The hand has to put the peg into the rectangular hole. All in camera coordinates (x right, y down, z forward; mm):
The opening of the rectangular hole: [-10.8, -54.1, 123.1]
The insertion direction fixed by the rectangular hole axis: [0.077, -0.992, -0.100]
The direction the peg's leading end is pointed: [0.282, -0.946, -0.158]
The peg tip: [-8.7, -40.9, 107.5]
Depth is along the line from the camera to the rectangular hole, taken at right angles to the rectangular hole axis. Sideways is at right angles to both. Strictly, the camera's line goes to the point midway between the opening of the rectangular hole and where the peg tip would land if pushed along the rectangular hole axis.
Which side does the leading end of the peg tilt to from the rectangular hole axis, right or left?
Right
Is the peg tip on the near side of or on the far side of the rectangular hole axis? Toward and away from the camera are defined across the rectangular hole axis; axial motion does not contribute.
Near side
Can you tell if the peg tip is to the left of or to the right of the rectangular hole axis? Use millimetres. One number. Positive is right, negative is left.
+1.2
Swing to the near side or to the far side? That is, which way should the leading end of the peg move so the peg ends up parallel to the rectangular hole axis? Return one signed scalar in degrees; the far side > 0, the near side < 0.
+4.9
